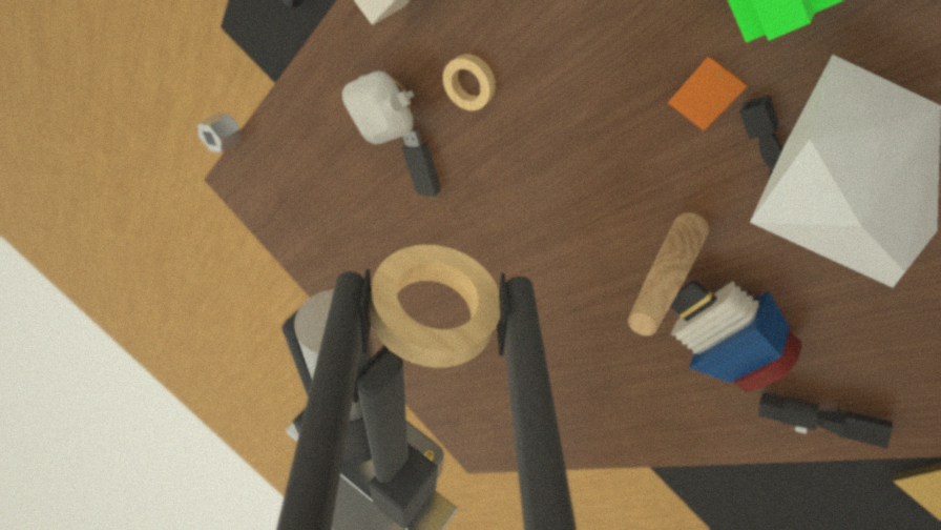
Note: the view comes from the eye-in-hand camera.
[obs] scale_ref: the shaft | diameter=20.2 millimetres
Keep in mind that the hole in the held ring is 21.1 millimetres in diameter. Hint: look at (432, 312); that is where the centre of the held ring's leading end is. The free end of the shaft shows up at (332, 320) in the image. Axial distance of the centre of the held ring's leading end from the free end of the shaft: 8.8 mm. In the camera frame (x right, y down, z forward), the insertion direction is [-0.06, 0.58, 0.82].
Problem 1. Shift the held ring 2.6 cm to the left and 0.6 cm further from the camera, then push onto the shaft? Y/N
No. Swing the held ring's rear end 11.2° to the left and 3.6° nearer to the camera, pivoting on its leading end. Then make that move, and push it straight on.
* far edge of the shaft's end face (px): (330, 289)
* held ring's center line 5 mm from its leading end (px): (435, 301)
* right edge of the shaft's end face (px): (369, 316)
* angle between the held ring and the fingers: 77.2°
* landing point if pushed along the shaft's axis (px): (431, 328)
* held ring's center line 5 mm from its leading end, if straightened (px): (432, 302)
